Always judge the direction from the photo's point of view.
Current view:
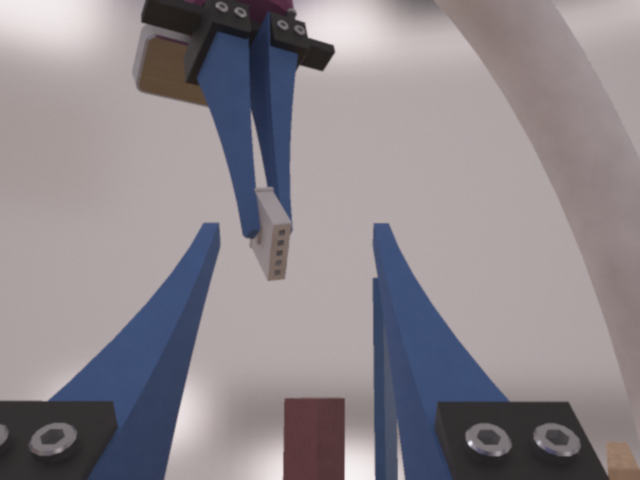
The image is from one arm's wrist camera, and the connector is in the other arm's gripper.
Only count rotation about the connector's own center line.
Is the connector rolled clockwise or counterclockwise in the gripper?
counterclockwise
